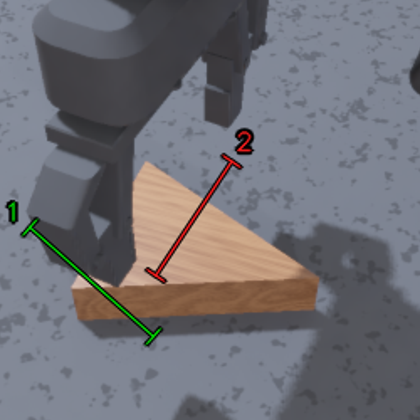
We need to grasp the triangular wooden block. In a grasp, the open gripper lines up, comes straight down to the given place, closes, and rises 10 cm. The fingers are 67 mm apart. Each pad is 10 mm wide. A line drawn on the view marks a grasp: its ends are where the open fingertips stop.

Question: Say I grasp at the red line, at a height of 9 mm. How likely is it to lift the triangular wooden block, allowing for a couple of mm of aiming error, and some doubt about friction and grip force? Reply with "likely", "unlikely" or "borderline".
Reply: unlikely
